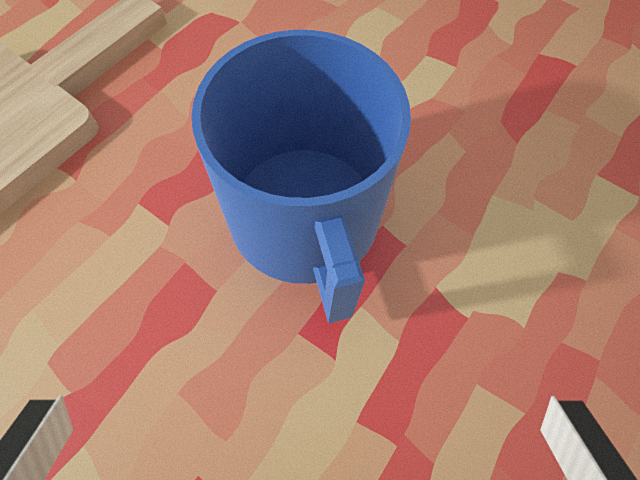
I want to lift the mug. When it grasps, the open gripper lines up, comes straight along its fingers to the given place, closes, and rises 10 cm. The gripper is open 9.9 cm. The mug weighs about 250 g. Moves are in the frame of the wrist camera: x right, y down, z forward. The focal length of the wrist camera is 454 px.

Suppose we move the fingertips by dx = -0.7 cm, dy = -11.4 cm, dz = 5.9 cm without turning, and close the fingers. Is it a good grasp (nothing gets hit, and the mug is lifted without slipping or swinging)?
No

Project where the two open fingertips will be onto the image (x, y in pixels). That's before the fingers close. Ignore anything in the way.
[143, 4] and [437, 10]

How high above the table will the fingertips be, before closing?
12.8 cm
